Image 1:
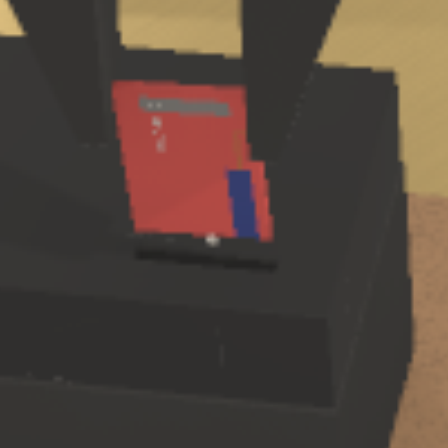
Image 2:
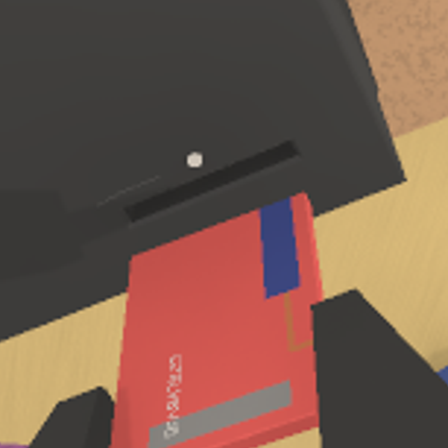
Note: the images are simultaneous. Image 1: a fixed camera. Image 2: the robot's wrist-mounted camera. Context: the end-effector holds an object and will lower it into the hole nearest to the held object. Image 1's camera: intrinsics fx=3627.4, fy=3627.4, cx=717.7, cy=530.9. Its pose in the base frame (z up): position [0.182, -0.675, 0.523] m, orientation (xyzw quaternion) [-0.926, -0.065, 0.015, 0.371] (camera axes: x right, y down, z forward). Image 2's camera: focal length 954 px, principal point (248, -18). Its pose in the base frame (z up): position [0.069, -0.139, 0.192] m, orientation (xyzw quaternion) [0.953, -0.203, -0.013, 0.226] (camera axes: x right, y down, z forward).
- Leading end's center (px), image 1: (203, 231)
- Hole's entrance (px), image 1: (206, 258)
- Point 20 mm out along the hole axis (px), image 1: (196, 172)
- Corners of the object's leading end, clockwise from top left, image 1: (137, 223), (272, 232), (269, 240), (135, 230)
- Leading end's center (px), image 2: (220, 229)
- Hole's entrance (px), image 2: (210, 184)
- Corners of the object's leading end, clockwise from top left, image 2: (131, 255), (304, 190), (310, 203), (139, 267)
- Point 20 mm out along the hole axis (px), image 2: (215, 294)
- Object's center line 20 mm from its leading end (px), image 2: (221, 354)
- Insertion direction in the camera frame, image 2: [-0.07, -0.44, 0.90]
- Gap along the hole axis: 7.7 mm
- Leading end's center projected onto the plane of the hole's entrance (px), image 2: (217, 191)
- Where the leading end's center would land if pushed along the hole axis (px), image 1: (207, 264)
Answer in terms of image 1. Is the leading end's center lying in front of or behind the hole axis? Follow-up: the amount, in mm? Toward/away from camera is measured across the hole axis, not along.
1.5 mm in front
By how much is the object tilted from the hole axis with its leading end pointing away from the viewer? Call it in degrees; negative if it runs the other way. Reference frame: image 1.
-1
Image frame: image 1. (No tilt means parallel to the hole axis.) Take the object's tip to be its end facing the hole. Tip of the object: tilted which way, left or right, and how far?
2° to the right
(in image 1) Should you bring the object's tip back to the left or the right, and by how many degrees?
The left, 2°
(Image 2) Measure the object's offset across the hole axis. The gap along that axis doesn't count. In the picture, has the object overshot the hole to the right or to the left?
It has overshot to the right.
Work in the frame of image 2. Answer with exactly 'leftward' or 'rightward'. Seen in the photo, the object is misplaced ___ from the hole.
rightward
